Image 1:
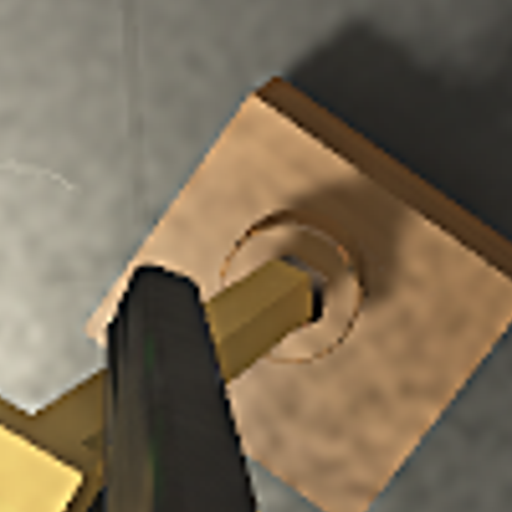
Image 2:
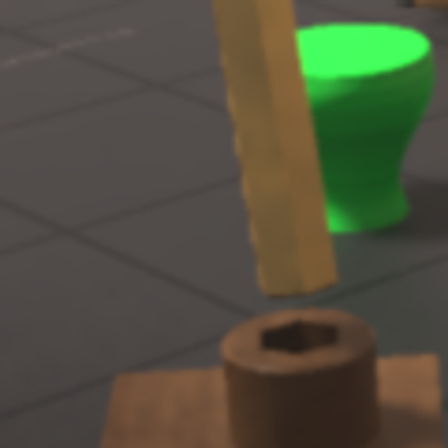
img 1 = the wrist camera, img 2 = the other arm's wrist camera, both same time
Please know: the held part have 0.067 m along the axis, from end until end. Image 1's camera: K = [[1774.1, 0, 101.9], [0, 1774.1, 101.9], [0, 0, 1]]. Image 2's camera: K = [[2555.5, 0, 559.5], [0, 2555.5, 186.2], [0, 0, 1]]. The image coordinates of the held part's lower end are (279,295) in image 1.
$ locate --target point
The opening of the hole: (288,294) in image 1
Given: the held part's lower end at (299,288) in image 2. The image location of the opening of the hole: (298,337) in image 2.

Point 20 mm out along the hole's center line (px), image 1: (264,338)
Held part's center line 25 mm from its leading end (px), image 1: (201,351)
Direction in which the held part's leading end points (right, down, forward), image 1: [0.37, -0.10, 0.93]
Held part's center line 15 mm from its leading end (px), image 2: (274,137)
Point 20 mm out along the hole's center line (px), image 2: (283,141)
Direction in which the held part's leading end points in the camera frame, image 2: [0.14, 0.96, 0.23]
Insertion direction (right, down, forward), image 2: [0.04, 0.94, 0.35]
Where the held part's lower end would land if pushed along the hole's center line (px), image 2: (303,333)
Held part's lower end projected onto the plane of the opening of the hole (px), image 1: (284,286)

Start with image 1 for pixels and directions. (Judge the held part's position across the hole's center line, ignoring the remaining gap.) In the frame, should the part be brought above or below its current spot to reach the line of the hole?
Below

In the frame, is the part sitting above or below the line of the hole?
Above

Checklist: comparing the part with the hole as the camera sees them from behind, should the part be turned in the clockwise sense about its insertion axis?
Yes

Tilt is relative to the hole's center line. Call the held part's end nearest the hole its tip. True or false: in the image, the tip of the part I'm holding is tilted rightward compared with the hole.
True

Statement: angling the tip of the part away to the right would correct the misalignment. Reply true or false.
false

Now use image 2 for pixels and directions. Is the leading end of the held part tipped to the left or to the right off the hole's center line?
Right

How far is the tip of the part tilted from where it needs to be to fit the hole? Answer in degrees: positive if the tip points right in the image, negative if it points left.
+5°
